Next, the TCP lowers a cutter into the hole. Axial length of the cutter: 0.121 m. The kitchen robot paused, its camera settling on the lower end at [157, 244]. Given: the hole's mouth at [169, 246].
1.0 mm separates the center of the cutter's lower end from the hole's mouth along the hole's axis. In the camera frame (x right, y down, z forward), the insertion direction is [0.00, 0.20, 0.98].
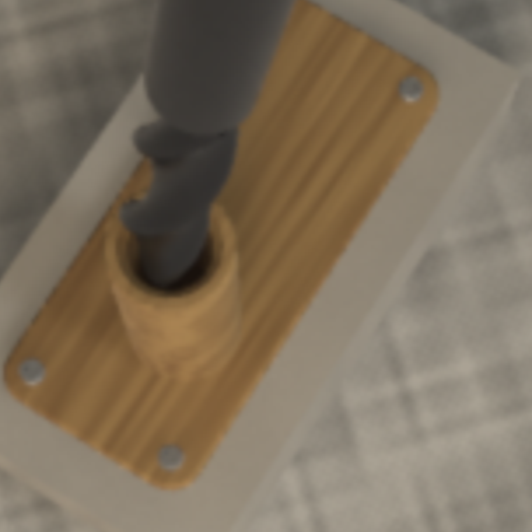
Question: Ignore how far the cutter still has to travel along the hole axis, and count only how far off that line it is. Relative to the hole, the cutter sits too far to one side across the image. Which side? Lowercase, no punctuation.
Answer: left

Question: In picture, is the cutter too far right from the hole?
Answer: No

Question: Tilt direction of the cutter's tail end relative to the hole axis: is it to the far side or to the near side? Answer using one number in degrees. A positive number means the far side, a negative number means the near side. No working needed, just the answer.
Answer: -4.2

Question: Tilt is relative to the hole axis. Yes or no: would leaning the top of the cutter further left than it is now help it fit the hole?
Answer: yes
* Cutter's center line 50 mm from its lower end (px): [187, 133]
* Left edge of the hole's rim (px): [125, 255]
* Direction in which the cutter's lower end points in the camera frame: [-0.14, 0.15, 0.98]
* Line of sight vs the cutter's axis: 15.8°
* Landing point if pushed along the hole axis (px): [157, 246]
